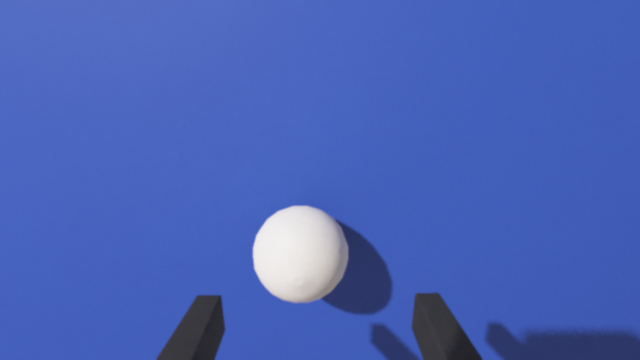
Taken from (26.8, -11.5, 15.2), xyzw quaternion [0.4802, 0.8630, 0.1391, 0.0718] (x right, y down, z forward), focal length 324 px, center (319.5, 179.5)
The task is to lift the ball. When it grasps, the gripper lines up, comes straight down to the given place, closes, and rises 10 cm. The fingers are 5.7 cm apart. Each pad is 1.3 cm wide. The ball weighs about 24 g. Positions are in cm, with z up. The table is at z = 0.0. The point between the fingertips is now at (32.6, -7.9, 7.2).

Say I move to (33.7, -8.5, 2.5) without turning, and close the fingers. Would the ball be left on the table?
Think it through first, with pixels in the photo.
Open fingertips: (228, 252) and (356, 251)
Their height above the table: 2.5 cm
Way in: clear.
The fingers overlap it by 1.8 cm from their tips.
Width at the pads: 4.1 cm
Once gripped, the pads press on it about 10° from head-on.
Weight: about 24 g
Center of mass: (301, 252), 0.3 cm horizontally from the middle of where it's gripped
The pads can hold that.
Answer: No.

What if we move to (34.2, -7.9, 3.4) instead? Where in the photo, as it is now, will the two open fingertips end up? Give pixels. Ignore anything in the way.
(230, 278) and (364, 277)

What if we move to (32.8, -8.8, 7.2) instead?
(192, 306) and (384, 304)
